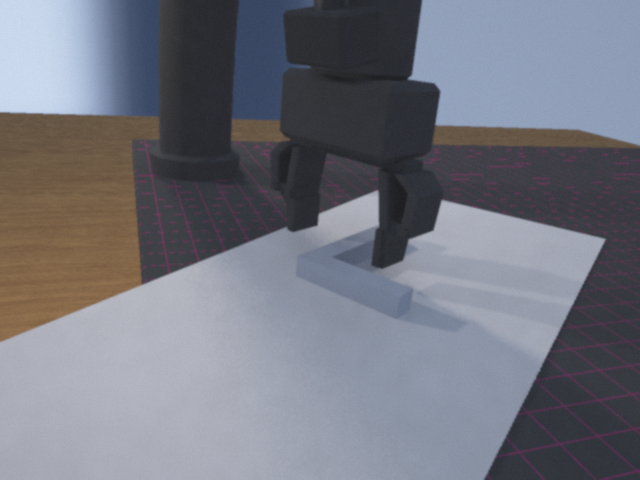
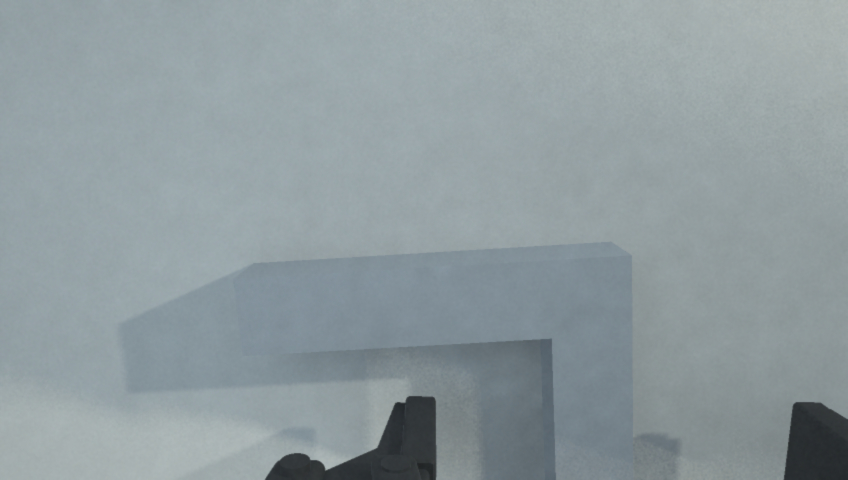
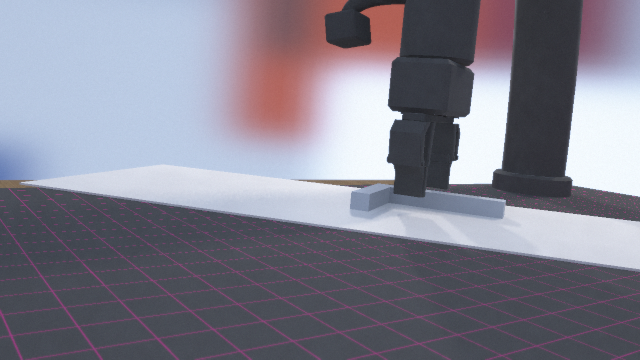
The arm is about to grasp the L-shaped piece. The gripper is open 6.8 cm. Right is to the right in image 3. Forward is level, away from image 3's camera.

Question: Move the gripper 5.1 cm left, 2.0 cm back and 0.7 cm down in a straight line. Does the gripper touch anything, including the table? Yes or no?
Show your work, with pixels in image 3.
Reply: Path of the gripper's tip: [422, 191] to [363, 197]
Height above the table: 1.3 cm to 0.6 cm
After 1.5 cm, a finger hits the L-shaped piece at [377, 191].
Answer: Yes
